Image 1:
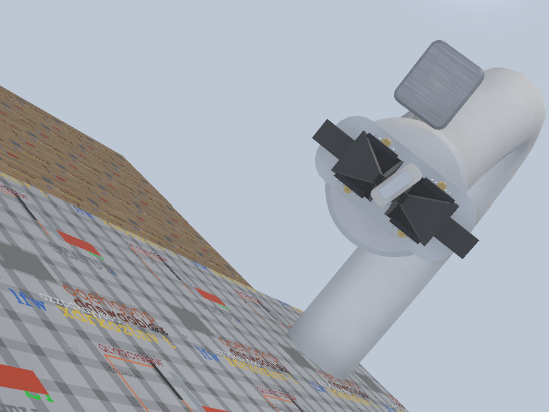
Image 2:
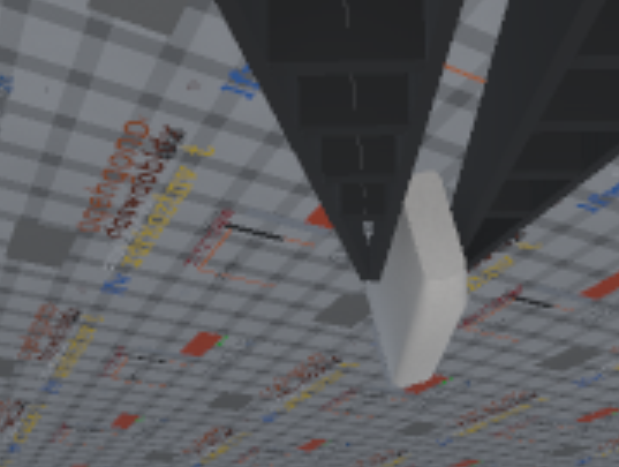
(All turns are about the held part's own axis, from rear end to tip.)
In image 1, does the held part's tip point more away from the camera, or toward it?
toward
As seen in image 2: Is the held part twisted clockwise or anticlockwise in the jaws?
anticlockwise
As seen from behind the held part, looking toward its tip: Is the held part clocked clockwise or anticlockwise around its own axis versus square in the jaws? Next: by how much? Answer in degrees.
anticlockwise, 13.8°
